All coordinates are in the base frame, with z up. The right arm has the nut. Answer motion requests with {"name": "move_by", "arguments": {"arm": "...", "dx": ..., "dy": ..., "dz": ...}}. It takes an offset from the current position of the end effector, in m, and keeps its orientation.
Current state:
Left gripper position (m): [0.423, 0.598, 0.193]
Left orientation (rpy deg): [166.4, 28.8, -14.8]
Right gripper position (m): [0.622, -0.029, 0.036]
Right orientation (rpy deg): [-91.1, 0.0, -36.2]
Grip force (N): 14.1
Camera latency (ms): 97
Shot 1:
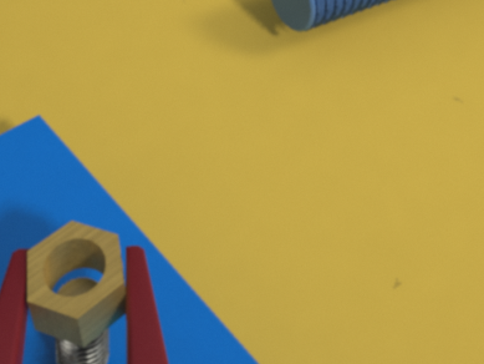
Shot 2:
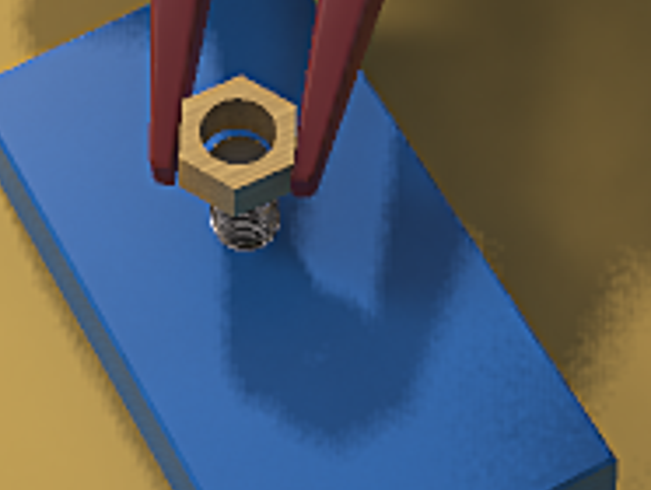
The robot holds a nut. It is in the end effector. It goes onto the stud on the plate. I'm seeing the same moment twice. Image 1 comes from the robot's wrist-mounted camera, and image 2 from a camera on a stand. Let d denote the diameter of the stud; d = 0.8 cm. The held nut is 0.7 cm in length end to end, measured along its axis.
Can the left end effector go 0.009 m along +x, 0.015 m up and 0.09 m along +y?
{"name": "move_by", "arguments": {"arm": "left", "dx": 0.009, "dy": 0.090, "dz": 0.015}}
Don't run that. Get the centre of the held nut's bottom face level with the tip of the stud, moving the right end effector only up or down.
{"name": "move_by", "arguments": {"arm": "right", "dx": 0.000, "dy": 0.000, "dz": -0.001}}
